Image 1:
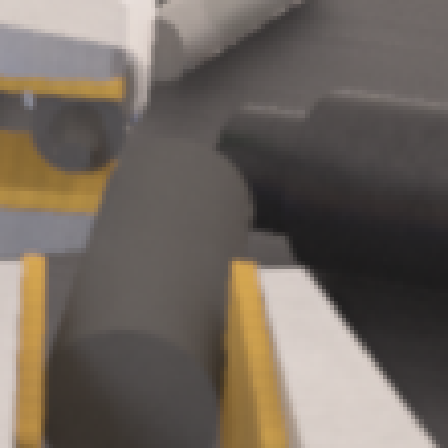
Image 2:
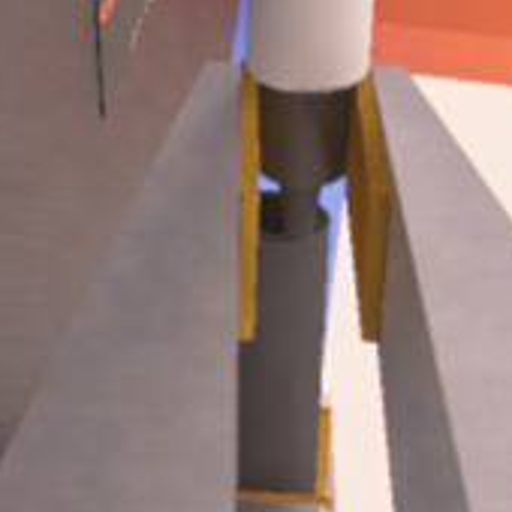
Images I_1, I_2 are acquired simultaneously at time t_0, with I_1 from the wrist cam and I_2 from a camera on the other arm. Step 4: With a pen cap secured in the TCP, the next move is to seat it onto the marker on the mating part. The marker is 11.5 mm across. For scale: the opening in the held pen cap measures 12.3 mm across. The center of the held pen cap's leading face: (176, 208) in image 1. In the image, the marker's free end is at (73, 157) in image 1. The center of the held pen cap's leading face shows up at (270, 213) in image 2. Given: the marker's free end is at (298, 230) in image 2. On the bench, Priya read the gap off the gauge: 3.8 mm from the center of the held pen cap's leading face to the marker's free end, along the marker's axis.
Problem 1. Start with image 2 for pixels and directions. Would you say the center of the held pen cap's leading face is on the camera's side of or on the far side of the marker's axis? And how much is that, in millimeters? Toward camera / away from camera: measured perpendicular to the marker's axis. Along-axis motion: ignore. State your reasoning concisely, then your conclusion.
Image 2: leading end at (270, 213), marker at (298, 230)
Image 1: leading end at (176, 208), marker at (73, 157)
Let g be the gap along the axis, d the offset away from image 2's camera, and s the offset to the right in image 2
s ≈ -3.5 mm
In image 2 it looks -1.9 mm out along the axis: 0.87 g - 0.49 d - 0.01 s = -1.9
In image 1 it looks 11.2 mm across the axis (right is positive): 0.99 d - 0.13 s = 11.2
Solving: g = 3.9 mm, d = 10.9 mm
Answer: Far side, 10.9 mm
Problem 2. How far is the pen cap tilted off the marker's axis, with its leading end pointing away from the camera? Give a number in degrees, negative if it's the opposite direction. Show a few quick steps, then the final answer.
Leading end at (270, 213)
30 mm back along its center line: (261, 421)
If it were straight, that would be at (261, 411)
The difference has a component of 10.0 px towards the camera
At about 4.51 px/mm, that's 10.0 / 4.51 = 2.2 mm
Its tail end leans asin(2.2 / 30) = 4° that way, so its leading end points away from the camera
Answer: +4
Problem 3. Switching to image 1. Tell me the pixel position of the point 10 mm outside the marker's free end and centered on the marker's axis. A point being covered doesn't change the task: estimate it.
(67, 194)
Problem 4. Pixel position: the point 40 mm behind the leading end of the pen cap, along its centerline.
(132, 389)
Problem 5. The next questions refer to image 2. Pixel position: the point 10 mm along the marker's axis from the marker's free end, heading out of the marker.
(294, 302)
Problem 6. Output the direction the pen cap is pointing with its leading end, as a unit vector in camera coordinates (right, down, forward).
[0.02, -0.94, -0.34]
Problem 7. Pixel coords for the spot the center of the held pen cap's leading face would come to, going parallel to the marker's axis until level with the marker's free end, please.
(271, 186)
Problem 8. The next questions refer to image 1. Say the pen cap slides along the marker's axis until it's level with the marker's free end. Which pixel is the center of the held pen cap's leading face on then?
(177, 194)
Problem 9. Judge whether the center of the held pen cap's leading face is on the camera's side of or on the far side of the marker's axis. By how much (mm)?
Far side, 2.9 mm
